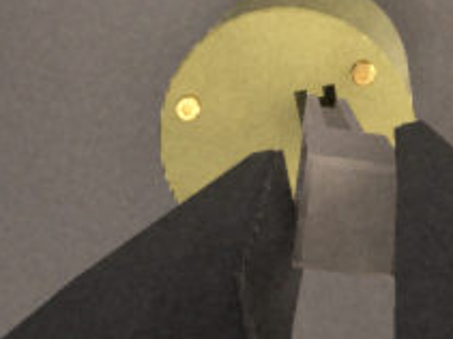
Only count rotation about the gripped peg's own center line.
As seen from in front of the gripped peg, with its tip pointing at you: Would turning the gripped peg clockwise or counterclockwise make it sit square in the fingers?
Clockwise
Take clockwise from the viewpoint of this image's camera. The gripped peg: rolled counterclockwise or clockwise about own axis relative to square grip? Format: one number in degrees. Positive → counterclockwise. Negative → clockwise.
-19
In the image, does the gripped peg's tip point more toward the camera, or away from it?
Away
